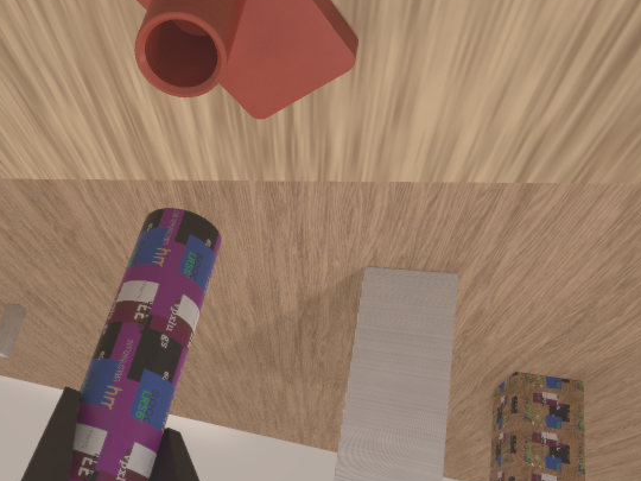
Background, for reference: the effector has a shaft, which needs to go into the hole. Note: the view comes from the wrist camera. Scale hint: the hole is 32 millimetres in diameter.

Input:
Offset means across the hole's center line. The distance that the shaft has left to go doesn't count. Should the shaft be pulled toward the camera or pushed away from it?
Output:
pulled
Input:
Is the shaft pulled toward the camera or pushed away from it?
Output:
pushed
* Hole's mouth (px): [179, 59]
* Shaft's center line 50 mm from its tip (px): [141, 352]
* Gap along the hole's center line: 78.7 mm
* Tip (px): [182, 234]
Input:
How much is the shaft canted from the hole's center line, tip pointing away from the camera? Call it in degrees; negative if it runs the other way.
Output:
1.4
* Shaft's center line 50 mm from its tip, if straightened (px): [146, 355]
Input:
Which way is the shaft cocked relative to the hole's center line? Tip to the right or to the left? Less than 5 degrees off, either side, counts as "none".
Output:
none
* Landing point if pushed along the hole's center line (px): [227, 81]
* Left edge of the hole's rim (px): [143, 47]
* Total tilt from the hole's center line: 2.7 degrees
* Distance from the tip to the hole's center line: 22.7 mm
